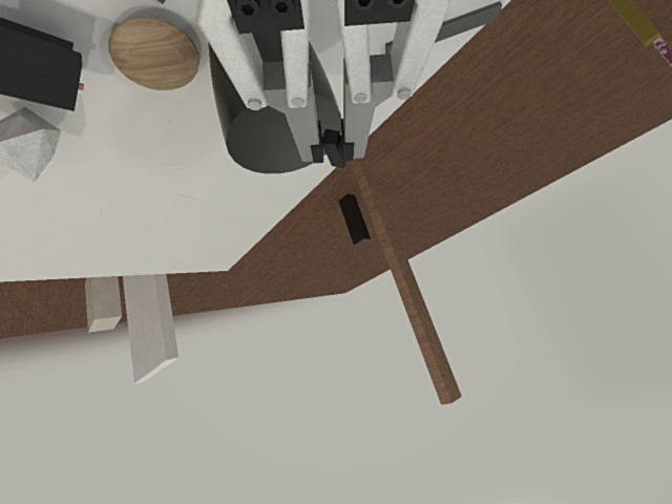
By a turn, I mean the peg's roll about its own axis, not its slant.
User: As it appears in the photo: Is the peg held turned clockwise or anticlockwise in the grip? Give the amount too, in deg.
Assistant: Clockwise, 20.0°
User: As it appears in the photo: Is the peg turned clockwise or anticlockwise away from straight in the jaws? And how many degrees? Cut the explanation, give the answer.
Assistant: Clockwise, 20.0°
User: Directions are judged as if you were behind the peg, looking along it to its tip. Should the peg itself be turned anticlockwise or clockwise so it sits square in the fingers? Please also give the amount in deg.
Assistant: Anticlockwise, 20.0°
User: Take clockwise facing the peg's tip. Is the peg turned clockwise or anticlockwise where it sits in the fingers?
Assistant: Anticlockwise
